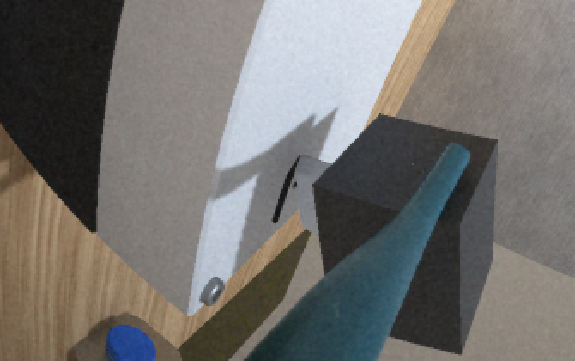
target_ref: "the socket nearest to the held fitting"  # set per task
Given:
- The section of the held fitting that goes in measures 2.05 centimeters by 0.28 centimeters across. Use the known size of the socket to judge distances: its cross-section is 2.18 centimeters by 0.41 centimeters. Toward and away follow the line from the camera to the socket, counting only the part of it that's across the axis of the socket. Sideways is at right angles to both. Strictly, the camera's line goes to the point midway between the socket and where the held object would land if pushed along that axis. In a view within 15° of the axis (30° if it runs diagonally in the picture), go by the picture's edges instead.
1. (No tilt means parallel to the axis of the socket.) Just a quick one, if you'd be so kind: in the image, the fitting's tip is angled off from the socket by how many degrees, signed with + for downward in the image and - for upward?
+15°

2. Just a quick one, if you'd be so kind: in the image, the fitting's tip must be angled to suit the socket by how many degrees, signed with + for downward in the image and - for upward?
-15°

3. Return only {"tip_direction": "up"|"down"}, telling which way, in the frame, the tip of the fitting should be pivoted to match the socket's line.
{"tip_direction": "up"}

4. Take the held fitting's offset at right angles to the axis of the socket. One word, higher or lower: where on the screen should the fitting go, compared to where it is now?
lower
